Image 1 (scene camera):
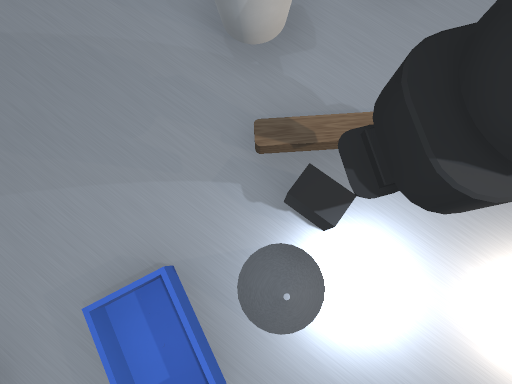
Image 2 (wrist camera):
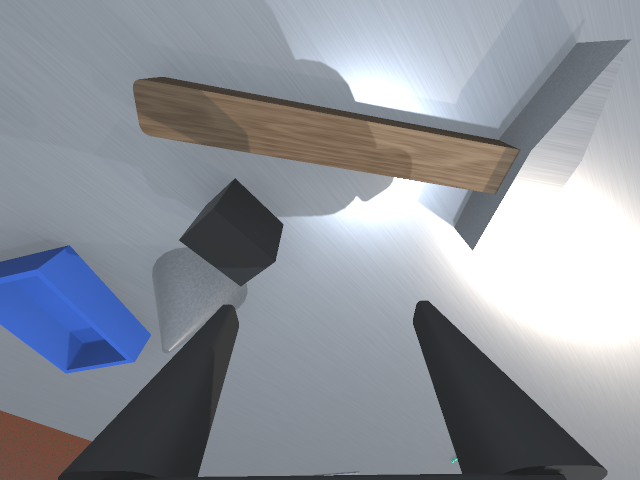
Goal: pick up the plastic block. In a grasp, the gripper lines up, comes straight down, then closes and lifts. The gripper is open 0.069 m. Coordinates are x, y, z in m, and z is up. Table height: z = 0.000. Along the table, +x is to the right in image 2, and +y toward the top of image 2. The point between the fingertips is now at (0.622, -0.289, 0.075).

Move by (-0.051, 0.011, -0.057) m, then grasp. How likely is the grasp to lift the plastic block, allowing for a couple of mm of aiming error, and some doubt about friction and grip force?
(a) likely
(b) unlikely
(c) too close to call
a
